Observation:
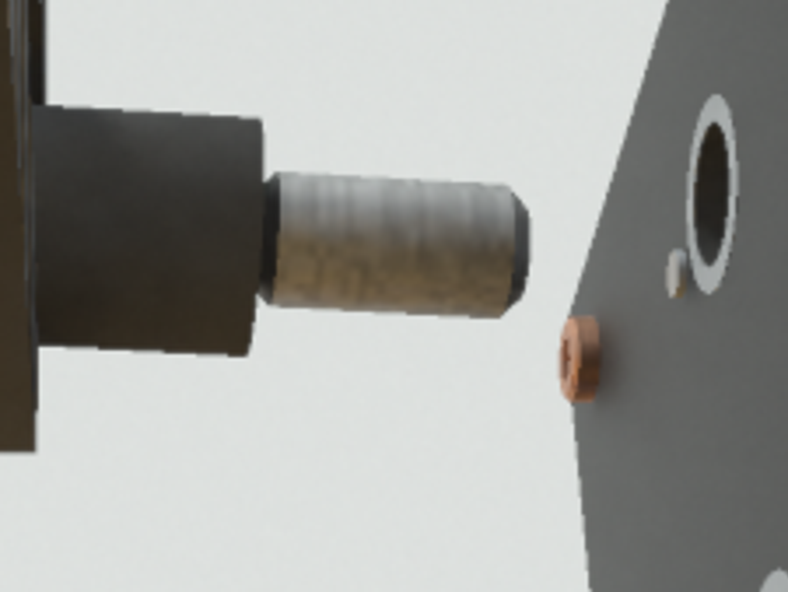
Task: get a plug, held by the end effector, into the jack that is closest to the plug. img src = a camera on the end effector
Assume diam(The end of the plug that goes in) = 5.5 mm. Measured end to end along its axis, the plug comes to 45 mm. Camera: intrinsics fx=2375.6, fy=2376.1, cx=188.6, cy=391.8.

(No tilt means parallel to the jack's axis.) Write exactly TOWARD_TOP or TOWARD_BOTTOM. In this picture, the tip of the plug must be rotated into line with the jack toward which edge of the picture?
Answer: TOWARD_TOP
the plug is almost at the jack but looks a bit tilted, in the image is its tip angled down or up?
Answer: its tip is angled down.
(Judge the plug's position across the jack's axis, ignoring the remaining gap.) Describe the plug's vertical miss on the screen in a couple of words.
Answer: Too far down
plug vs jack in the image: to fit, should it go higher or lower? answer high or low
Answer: high
